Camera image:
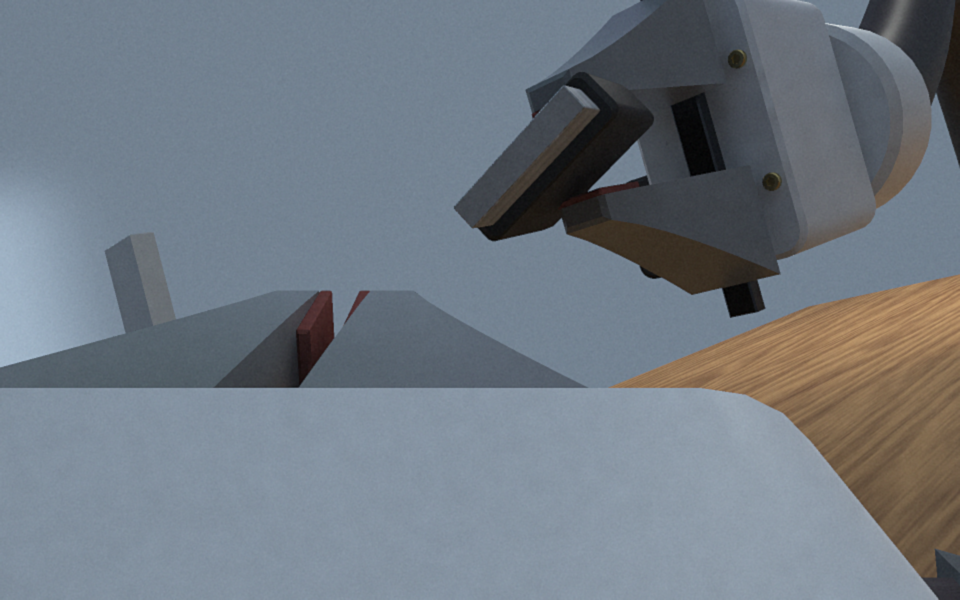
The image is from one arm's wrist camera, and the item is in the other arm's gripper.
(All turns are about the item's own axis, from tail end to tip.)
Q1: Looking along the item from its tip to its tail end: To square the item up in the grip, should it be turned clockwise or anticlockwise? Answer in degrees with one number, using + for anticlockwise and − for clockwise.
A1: -28
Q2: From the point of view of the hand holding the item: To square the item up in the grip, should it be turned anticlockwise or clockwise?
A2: anticlockwise
